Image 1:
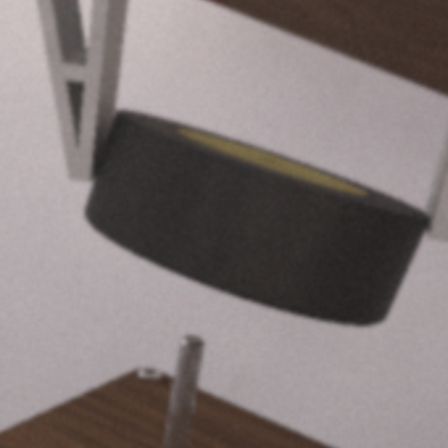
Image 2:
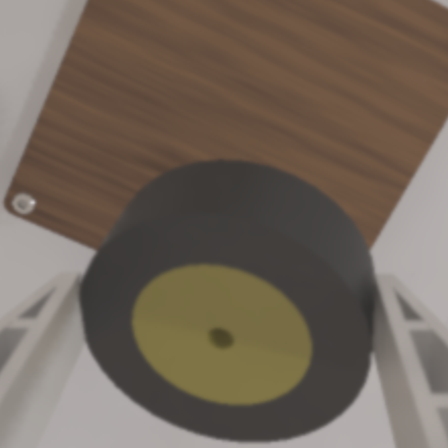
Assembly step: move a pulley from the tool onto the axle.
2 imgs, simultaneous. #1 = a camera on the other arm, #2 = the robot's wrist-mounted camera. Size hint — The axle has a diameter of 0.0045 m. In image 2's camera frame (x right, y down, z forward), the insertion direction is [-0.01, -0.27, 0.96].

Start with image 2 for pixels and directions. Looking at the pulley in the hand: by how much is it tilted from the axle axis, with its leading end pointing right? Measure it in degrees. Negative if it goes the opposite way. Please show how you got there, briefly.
Leading end at (242, 272)
10 mm back along its center line: (230, 306)
If it were straight, that would be at (240, 299)
The difference has a component of 8.9 px left
At about 5.24 px/mm, that's 8.9 / 5.24 = 1.7 mm
Its back end leans asin(1.7 / 10) = 10° that way, so its leading end points right
=> 10
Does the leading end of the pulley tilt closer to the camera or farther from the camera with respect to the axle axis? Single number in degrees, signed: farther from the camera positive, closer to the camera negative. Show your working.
Leading end at (242, 272)
10 mm back along its center line: (230, 306)
If it were straight, that would be at (240, 299)
The difference has a component of 8.7 px farther from the camera
At about 4.63 px/mm, that's 8.7 / 4.63 = 1.9 mm
Its back end leans asin(1.9 / 10) = 11° that way, so its leading end points closer to the camera
=> -11
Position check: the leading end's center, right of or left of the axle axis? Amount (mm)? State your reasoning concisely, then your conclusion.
Leading end at (242, 272), axle at (263, 233)
Gap along the axis ≈ 14.4 mm
Pushed straight on, it lands at (244, 240)
Its miss has a component of 18.9 px left
Scale that way ≈ 4.44 px/mm
Offset = 18.9 / 4.44 = 4.3 mm
=> Left, 4.3 mm
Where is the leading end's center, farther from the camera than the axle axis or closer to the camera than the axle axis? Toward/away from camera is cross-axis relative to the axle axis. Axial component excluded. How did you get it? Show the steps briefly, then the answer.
Image 2: leading end at (242, 272), axle at (263, 233)
Image 1: leading end at (231, 264), axle at (192, 339)
Let g be the gap along the axis, d the offset away from image 2's camera, and s the offset to the right in image 2
s ≈ -4.3 mm
In image 2 it looks 7.9 mm out along the axis: 0.44 g + 0.9 d + 0.03 s = 7.9
In image 1 it looks 13.7 mm out along the axis: 0.92 g + 0.4 d + 0.05 s = 13.7
Solving: g = 14.3 mm, d = 1.9 mm
=> Farther
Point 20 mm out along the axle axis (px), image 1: (210, 232)
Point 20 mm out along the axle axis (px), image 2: (263, 279)
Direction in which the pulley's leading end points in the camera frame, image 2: [0.17, -0.43, 0.88]
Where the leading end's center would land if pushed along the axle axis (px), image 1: (218, 340)
